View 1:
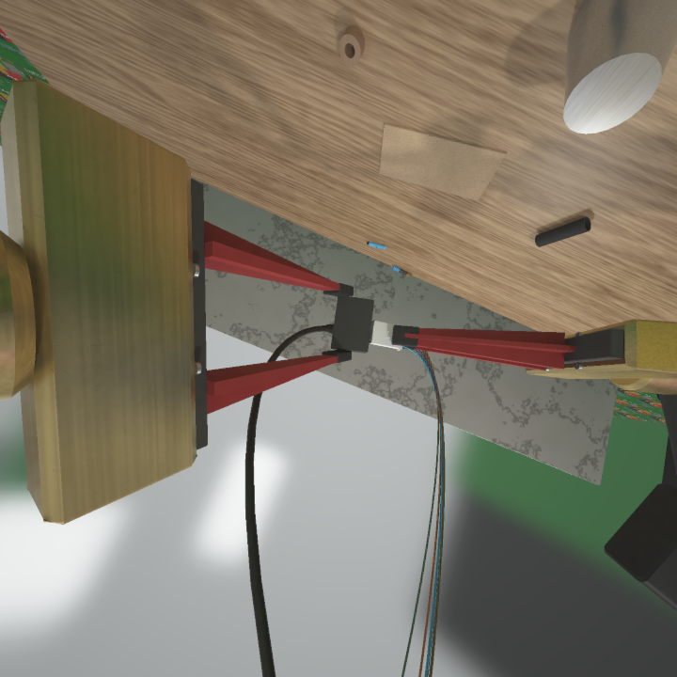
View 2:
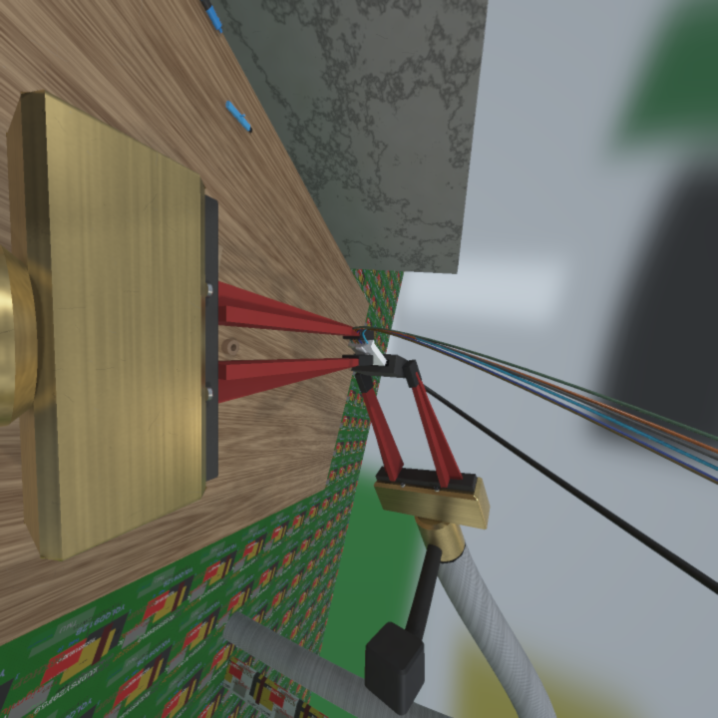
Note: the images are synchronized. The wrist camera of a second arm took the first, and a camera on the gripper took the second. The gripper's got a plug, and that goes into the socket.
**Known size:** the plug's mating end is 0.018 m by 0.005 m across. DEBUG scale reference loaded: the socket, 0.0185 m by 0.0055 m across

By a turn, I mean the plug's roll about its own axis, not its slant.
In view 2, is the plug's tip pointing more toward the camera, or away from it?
Away
